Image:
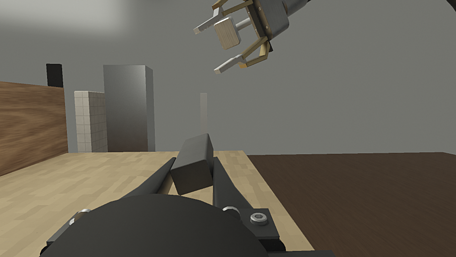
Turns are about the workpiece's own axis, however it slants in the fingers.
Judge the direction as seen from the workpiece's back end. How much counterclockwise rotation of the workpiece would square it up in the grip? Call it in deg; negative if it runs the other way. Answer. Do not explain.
-16.9
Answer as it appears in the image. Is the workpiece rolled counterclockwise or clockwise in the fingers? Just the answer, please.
counterclockwise
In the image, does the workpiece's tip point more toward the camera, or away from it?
away
